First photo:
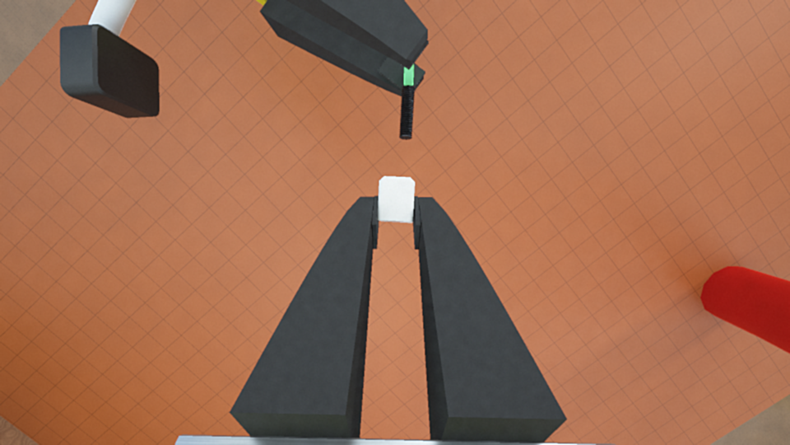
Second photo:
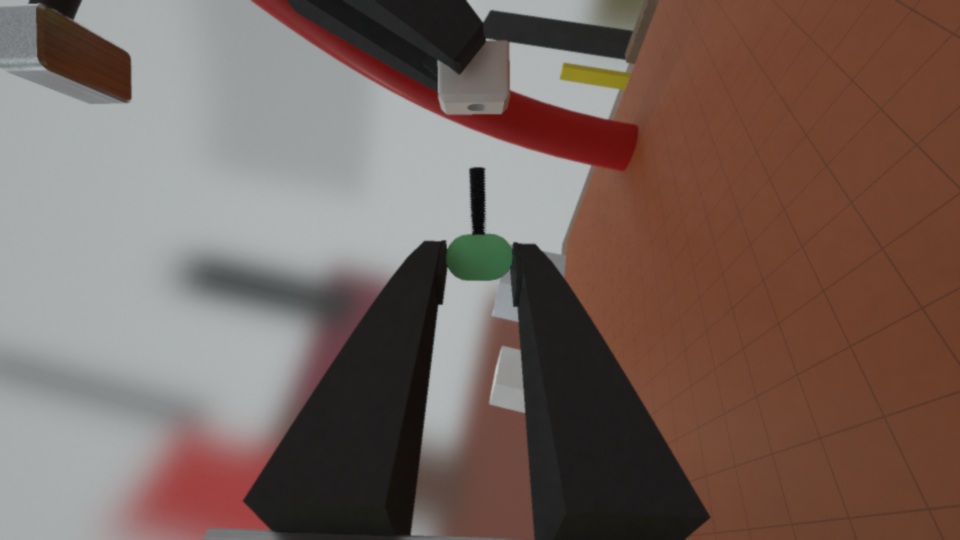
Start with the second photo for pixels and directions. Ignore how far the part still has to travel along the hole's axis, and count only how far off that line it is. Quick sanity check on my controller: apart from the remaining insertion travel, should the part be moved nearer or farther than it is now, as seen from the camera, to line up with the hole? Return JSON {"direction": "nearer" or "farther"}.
{"direction": "nearer"}

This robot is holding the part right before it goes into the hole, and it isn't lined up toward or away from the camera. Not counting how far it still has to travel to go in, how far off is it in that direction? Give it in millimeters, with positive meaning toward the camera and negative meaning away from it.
-4.1 mm
